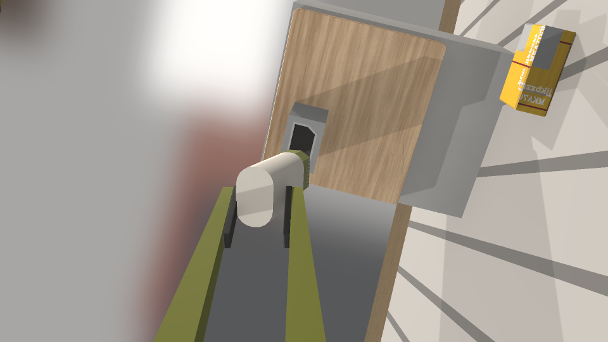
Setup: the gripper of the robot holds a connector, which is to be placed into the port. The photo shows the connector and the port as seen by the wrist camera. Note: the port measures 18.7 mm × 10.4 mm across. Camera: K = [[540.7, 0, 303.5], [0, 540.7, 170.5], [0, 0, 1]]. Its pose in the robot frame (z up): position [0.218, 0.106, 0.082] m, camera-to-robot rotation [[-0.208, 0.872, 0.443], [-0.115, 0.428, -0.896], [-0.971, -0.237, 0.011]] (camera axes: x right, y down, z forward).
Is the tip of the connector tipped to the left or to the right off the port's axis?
right
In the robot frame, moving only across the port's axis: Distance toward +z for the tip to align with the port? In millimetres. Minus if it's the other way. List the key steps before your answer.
Move to the right ≈ -2.4 mm, along [0.07, 0.01, -1.00]
Move away from the viewer ≈ -2.0 mm, along [0.99, 0.09, 0.07]
z: -2.4 × -1.0 + -2.0 × 0.07 = 2.3 mm
So: 2.3
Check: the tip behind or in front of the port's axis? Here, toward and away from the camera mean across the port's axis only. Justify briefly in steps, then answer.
Tip at (298, 171), port at (301, 144)
Gap along the axis ≈ 29.5 mm
Pushed straight in, it lands at (305, 150)
Its miss has a component of 3.9 px away from the viewer
Scale that way ≈ 1.98 px/mm
Offset = 3.9 / 1.98 = 2.0 mm
So: behind
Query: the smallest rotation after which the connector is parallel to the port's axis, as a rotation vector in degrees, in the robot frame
[-11, -1, -9]
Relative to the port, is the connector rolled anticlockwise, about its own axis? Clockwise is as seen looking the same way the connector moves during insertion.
yes
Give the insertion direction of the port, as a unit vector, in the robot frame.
[0.09, -1.00, 0.00]
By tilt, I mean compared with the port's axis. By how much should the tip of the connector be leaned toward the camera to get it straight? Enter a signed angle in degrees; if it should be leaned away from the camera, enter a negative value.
8°
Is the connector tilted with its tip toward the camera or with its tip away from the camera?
It's tilted 8° with its tip away from the camera.
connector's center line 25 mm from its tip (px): (281, 181)
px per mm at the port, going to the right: 2.1
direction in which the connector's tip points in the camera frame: [0.25, -0.15, 0.96]
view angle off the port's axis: 18°
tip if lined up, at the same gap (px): (294, 165)
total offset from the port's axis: 3.1 mm
